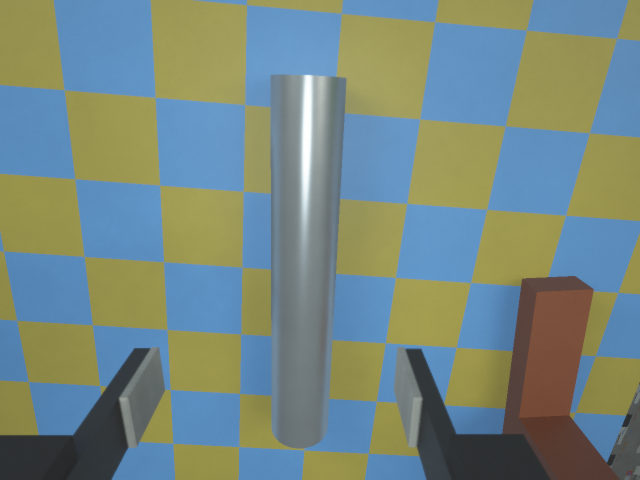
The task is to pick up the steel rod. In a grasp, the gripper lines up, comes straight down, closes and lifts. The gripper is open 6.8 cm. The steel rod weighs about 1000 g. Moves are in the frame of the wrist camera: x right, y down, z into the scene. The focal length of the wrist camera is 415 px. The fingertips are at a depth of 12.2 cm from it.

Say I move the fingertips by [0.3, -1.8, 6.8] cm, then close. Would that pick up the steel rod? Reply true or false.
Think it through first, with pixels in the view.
Open fingertips: [225, 282] and [374, 283]
Their height above the table: 2.4 cm
Way in: clear.
The fingers overlap it by 0.7 cm from their tips.
They meet a corner or a slope.
That's too steep for friction to hold.
Answer: false

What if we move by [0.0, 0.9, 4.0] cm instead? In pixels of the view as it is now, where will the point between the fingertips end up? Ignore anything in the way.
[289, 358]

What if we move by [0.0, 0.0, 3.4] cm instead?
[288, 340]

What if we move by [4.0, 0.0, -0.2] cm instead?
[417, 370]

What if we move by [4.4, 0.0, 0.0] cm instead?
[428, 368]

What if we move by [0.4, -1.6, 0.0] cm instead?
[292, 312]
